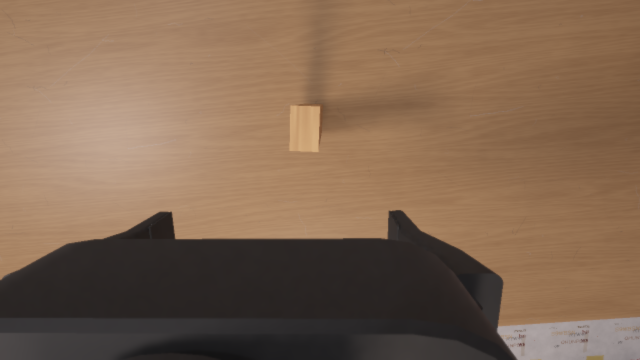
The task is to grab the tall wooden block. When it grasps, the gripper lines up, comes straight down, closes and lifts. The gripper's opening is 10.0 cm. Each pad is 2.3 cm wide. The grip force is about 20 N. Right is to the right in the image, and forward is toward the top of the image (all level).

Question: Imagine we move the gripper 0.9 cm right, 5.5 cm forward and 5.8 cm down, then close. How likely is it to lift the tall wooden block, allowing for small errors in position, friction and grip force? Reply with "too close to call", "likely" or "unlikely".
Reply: too close to call

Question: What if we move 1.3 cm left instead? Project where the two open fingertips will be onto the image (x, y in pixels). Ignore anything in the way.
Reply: [147, 234] and [359, 233]

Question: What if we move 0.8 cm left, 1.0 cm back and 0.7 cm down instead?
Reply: [167, 248] and [368, 247]

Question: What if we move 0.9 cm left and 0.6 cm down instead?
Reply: [163, 229] and [367, 228]

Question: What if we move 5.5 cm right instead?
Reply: [291, 235] and [507, 234]

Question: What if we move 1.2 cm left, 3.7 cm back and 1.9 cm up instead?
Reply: [138, 328] and [364, 329]

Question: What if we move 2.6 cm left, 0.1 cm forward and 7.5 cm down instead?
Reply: [186, 190] and [330, 189]

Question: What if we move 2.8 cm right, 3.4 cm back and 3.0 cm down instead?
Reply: [252, 268] and [424, 267]

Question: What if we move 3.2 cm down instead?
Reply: [200, 212] and [377, 211]
